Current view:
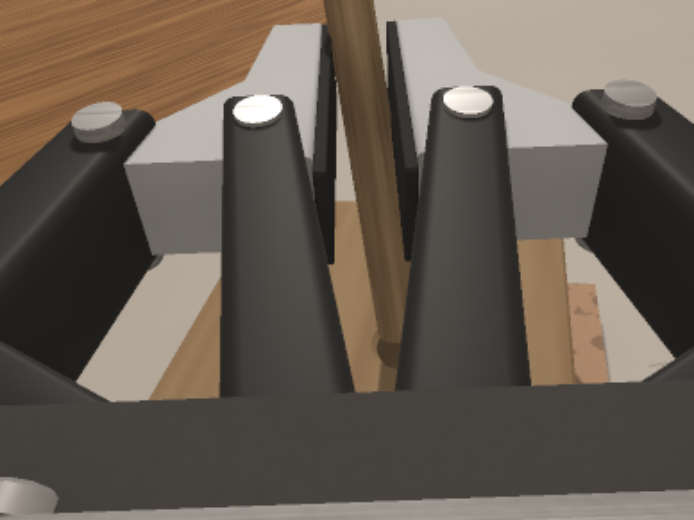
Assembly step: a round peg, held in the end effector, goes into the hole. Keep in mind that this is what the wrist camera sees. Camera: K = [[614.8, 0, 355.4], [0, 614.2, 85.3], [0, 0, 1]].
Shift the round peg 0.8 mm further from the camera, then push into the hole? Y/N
No. Swing the round peg's tail end 16.2° nearer to the camera, pivoting on its lower end. Then make that move, and slide it straight in.
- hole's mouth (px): (401, 342)
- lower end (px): (400, 329)
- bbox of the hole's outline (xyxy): [375, 322, 427, 364]
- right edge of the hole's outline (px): (427, 337)
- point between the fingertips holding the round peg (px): (360, 62)
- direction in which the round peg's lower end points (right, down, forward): [0.16, 0.98, 0.16]
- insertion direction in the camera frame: [0.16, 0.89, 0.43]
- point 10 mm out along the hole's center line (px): (391, 288)
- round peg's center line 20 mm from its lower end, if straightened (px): (379, 211)
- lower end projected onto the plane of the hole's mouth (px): (403, 346)
